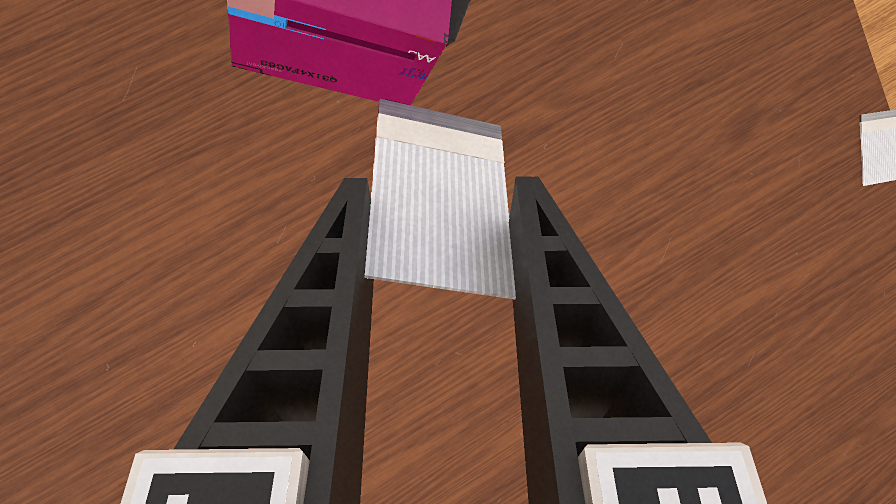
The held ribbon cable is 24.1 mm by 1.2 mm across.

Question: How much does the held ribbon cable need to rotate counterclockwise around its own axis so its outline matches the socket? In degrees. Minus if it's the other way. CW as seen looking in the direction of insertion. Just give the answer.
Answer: -3
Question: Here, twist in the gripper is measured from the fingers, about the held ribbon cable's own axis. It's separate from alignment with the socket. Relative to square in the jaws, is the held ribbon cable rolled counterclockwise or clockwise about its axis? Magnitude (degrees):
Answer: Clockwise, 16°
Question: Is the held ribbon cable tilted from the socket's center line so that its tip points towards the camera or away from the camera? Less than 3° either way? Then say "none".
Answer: Away
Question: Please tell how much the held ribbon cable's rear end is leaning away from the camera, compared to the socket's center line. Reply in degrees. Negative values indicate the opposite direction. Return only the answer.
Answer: -22
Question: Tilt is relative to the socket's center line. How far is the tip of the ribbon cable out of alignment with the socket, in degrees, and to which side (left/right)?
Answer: 2 degrees, left
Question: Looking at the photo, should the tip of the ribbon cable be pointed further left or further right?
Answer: It should be pointed further right.
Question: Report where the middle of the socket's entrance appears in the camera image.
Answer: x=353, y=42
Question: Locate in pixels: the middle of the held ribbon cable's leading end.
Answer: x=441, y=114
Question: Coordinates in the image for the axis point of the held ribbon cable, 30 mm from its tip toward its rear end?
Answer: x=442, y=240
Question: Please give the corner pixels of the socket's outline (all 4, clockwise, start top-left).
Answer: x=287, y=20, x=416, y=55, x=413, y=61, x=286, y=27
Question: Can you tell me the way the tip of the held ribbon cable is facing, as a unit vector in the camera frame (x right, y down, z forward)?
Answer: [-0.01, -0.82, 0.57]
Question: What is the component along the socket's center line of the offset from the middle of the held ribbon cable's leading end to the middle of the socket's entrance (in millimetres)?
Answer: 12.8 mm
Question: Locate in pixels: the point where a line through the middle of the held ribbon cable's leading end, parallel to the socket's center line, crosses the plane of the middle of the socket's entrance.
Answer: x=446, y=56
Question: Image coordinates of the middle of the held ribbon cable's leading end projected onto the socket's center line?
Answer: x=345, y=101
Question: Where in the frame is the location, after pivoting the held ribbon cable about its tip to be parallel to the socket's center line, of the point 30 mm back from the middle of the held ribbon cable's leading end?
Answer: x=426, y=266
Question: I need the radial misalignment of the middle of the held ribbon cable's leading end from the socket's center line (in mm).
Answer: 18.4 mm
